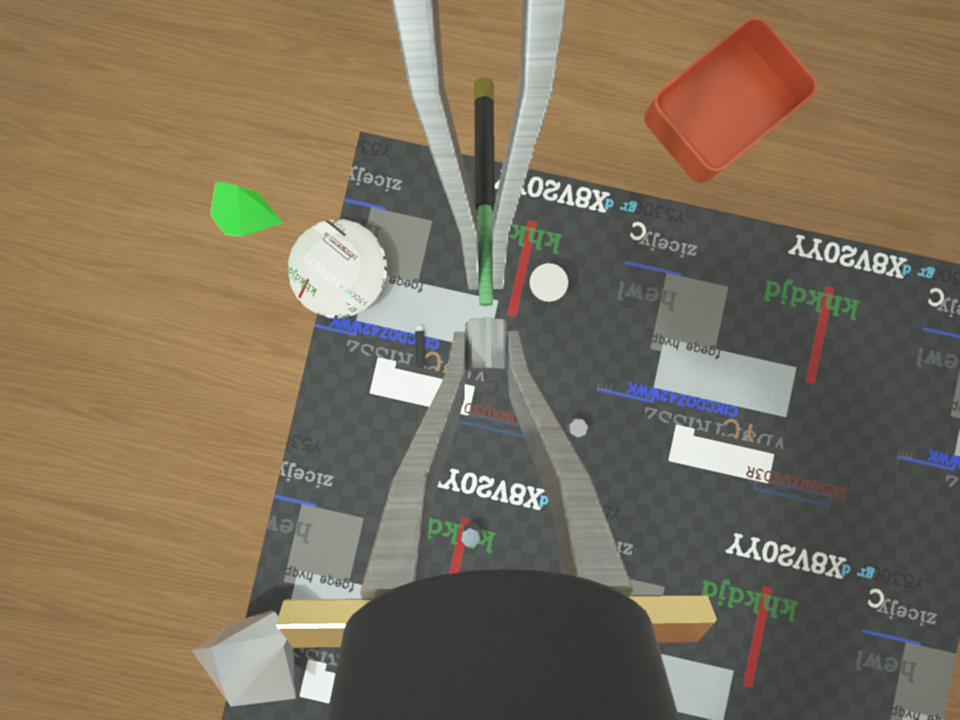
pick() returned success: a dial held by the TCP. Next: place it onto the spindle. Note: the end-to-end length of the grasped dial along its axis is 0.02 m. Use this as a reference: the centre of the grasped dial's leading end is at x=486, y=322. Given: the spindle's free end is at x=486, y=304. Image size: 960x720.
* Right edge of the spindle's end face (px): x=492, y=304
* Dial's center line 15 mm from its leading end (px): x=486, y=357
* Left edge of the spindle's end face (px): x=479, y=304
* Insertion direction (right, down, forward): [-0.01, -0.99, 0.14]
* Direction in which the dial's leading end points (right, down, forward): [-0.01, -0.99, 0.13]
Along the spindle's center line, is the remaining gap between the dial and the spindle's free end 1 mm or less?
No
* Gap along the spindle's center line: 7.5 mm
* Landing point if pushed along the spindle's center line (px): x=486, y=304
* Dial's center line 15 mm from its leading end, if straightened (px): x=486, y=357
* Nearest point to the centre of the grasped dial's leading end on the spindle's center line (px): x=486, y=322
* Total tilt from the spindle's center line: 0.2°
